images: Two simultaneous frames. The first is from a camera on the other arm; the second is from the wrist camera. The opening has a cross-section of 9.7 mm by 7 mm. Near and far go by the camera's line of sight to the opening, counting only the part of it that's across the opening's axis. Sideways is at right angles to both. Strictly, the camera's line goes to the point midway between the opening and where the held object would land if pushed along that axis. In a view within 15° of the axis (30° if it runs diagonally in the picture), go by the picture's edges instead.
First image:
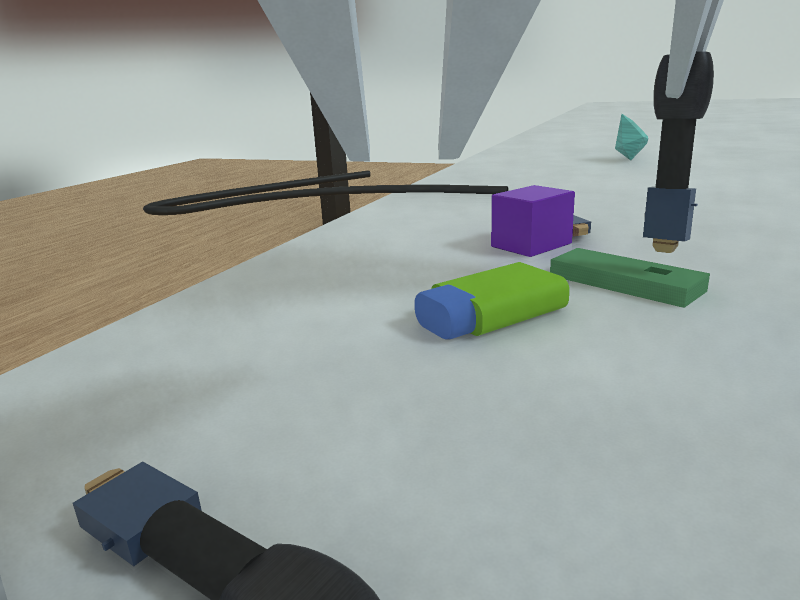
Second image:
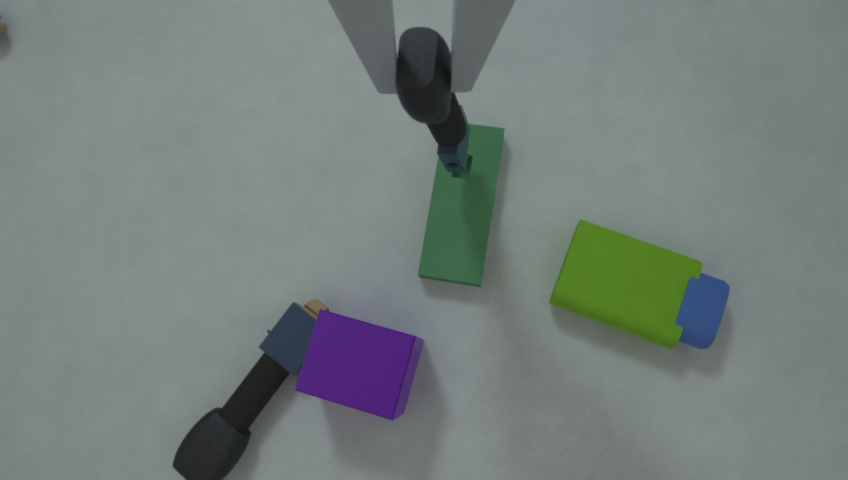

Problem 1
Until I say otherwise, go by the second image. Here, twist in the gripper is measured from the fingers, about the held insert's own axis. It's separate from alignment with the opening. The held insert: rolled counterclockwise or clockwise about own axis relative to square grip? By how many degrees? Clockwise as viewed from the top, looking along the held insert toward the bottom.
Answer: 7.2° clockwise

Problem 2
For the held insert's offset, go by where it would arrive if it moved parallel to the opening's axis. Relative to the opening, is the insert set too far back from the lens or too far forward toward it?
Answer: Too far back from the lens, 2 mm.

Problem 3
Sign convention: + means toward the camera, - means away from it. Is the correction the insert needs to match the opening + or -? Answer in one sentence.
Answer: The correction is +.

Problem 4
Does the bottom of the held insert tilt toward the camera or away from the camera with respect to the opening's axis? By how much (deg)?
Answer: 1.4° away

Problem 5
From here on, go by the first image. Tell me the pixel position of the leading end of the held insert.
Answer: (664, 251)

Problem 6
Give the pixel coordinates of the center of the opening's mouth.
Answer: (658, 270)

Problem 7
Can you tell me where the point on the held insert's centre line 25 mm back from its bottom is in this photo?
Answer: (671, 191)

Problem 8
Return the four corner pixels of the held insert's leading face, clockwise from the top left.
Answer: (655, 251), (659, 250), (673, 251), (670, 253)

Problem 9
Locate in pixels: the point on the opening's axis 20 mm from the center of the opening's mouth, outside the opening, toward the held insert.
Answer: (663, 225)

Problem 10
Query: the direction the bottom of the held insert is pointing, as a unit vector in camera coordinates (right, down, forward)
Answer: [0.01, 0.96, 0.27]

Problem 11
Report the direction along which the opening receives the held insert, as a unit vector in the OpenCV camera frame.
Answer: [0.05, 0.93, 0.37]

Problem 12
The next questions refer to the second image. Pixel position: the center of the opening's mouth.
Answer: (461, 166)

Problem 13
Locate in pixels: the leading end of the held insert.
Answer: (460, 154)

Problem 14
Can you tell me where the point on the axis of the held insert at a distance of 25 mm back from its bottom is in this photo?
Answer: (450, 131)

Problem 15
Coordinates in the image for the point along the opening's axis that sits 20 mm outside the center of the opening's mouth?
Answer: (459, 147)

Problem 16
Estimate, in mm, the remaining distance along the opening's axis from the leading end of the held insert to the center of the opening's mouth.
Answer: 9 mm

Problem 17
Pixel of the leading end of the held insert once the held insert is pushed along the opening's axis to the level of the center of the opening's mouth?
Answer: (461, 162)

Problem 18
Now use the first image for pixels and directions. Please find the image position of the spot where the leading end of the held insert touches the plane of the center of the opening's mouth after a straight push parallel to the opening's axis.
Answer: (662, 271)

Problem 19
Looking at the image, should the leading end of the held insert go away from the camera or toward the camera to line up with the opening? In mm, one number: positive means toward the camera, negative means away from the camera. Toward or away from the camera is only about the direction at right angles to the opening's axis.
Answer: 0
